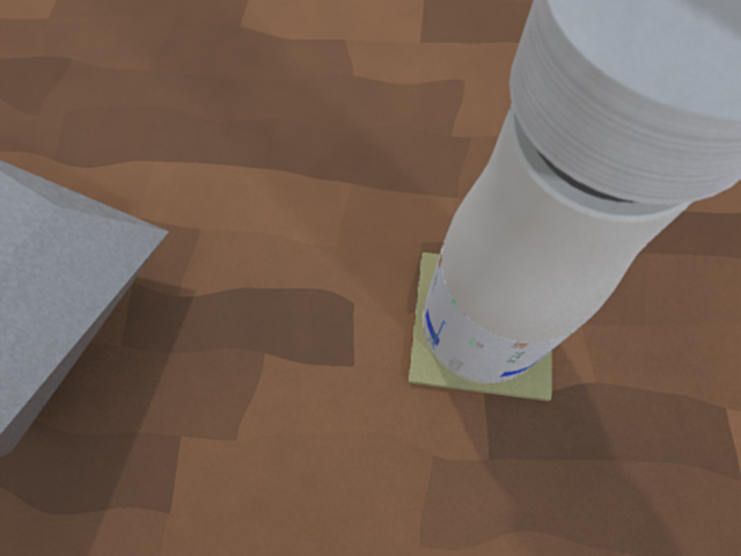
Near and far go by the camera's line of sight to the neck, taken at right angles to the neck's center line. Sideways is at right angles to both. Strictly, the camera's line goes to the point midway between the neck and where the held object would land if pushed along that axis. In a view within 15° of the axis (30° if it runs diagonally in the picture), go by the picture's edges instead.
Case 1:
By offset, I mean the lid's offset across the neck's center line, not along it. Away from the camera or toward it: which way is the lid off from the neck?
away

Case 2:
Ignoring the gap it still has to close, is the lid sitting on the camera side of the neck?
No

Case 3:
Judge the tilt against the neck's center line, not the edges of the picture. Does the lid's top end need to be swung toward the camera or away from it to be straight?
The top end needs to be swung toward the camera.

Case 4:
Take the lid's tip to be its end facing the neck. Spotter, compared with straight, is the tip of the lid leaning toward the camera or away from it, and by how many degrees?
Toward the camera, 3°
